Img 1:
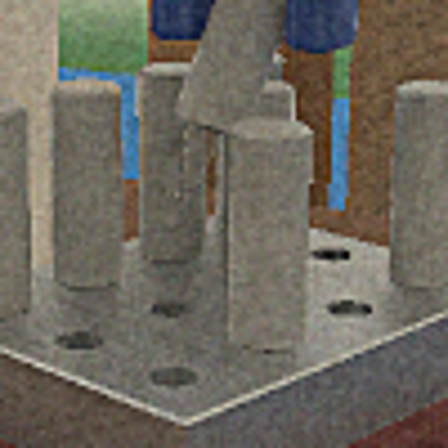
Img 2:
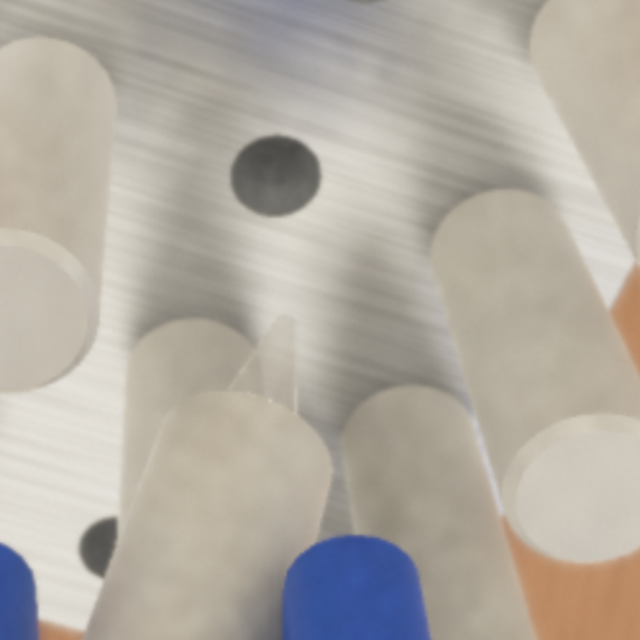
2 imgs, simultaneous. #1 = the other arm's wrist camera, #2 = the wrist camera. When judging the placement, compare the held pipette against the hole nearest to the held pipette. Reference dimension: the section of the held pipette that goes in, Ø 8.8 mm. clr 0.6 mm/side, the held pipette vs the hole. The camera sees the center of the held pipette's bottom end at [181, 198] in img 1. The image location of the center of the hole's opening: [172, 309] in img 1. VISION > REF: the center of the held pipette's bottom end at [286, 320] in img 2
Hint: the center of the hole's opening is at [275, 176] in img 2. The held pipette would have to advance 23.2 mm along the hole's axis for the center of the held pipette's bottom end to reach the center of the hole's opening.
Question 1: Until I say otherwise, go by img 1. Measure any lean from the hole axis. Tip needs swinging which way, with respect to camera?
Away from the camera.
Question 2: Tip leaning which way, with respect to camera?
Toward the camera.
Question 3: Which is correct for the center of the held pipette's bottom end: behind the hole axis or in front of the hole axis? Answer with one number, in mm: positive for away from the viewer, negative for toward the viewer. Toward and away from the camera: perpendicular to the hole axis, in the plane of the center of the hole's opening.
3
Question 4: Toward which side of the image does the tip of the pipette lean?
Left
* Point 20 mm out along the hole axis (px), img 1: [172, 217]
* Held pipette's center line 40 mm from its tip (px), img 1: [249, 17]
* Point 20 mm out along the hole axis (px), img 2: [288, 268]
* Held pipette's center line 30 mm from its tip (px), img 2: [207, 574]
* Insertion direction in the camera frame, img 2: [0.00, -0.39, 0.92]
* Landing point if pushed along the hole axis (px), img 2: [273, 209]
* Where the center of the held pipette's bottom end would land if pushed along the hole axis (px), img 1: [181, 303]
